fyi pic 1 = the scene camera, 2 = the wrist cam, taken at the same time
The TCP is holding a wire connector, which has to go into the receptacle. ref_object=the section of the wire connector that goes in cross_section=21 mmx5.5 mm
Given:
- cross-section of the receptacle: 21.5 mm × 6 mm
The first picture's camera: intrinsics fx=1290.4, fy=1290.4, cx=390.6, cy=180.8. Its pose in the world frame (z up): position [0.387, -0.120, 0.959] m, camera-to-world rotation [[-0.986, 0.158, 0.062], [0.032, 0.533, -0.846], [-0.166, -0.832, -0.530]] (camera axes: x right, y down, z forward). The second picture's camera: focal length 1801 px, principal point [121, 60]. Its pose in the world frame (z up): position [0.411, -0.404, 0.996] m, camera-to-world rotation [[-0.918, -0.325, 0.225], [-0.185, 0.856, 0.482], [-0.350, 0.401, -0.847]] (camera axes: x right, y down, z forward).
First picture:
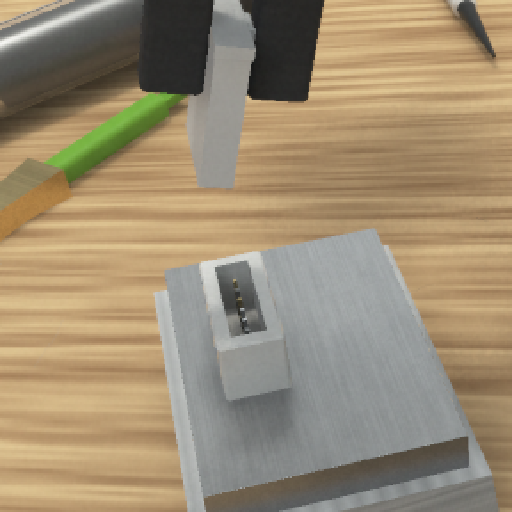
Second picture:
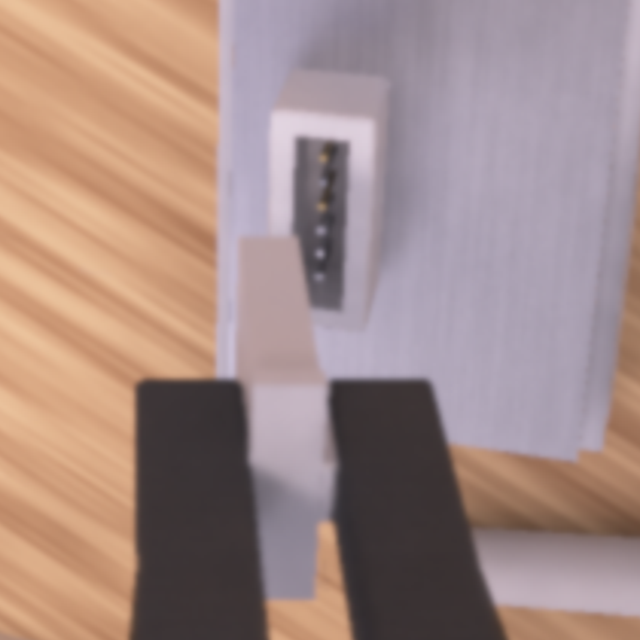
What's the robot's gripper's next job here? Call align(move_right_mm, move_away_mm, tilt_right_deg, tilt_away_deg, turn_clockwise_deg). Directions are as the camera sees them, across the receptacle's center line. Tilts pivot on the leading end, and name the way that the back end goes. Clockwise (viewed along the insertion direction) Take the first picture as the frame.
align(1.2, -3.2, -15, 0, -1)
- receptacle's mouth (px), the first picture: [239, 297]
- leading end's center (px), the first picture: [208, 157]
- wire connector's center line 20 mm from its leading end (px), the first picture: [223, 45]
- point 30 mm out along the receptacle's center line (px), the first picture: [214, 146]
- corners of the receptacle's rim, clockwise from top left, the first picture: [214, 266], [247, 259], [266, 329], [230, 337]
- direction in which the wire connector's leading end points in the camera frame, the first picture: [-0.18, 0.87, 0.46]
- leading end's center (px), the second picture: [263, 329]
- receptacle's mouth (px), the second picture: [319, 225]
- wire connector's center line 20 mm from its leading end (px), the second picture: [280, 461]
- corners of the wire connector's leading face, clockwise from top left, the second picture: [238, 234], [297, 234], [288, 418], [232, 418]
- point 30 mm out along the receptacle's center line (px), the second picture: [267, 381]
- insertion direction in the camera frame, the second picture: [0.26, -0.41, 0.87]
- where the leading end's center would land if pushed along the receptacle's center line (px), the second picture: [310, 197]
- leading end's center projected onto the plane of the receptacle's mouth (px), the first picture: [230, 287]

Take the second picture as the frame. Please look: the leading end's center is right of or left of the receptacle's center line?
left
